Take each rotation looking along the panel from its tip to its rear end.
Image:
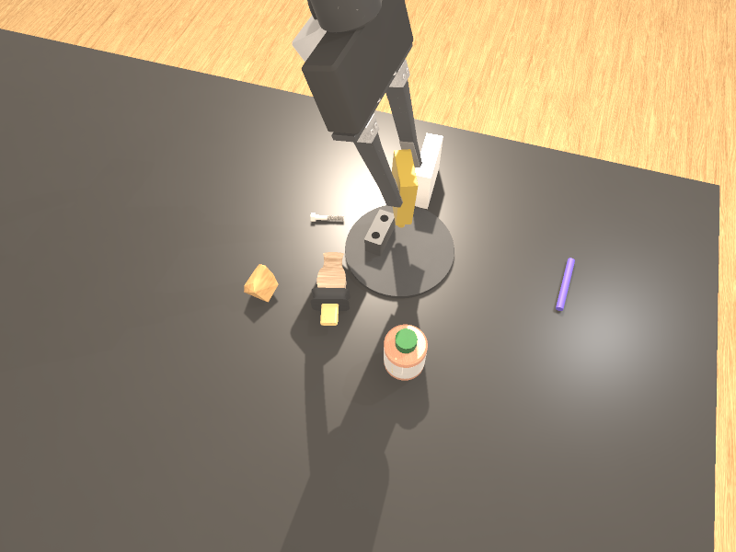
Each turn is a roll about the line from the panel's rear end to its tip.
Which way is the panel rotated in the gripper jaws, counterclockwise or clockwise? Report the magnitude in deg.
Clockwise, 29.9°

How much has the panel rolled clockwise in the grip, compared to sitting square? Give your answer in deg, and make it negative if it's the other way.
29.9
